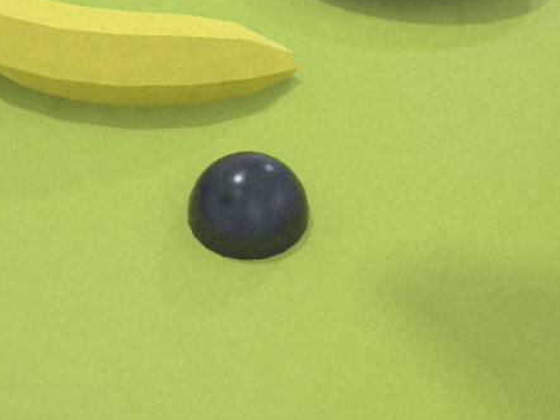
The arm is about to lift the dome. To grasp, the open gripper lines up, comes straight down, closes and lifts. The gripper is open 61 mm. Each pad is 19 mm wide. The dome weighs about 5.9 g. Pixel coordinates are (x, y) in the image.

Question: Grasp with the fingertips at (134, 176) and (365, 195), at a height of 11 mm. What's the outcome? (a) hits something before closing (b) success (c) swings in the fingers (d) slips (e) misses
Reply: d
